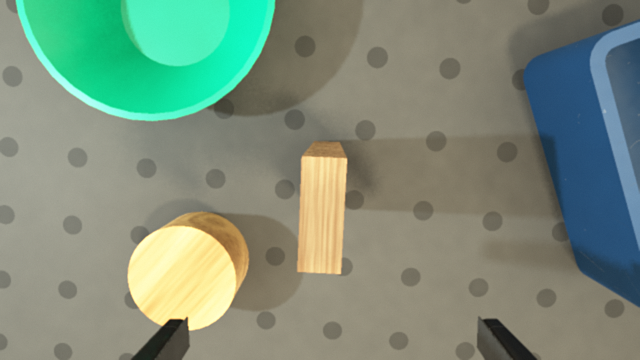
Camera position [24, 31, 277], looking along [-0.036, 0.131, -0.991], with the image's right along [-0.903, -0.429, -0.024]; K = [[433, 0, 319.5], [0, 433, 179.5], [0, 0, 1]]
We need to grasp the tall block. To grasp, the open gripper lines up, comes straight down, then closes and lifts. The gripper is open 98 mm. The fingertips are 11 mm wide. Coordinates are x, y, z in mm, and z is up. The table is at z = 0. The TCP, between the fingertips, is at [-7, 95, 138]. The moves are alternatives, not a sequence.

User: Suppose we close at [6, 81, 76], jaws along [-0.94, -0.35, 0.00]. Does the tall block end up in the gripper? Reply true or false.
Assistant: true

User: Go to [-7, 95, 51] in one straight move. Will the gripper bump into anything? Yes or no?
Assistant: No

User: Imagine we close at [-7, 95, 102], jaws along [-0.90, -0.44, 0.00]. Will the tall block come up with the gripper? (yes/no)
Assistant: no

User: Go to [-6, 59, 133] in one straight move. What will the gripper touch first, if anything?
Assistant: Nothing

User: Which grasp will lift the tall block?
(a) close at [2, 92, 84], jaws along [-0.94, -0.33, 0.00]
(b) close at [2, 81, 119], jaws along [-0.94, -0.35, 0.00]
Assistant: (b)

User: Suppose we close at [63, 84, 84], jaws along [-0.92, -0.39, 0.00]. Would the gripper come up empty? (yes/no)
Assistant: yes

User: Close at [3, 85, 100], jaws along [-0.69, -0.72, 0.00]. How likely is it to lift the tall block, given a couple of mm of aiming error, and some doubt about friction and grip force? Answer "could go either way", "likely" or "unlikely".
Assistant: unlikely

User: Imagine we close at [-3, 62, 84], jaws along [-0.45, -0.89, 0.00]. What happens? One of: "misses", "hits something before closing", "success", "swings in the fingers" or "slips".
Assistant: success

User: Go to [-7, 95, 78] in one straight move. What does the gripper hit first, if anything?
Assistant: Nothing
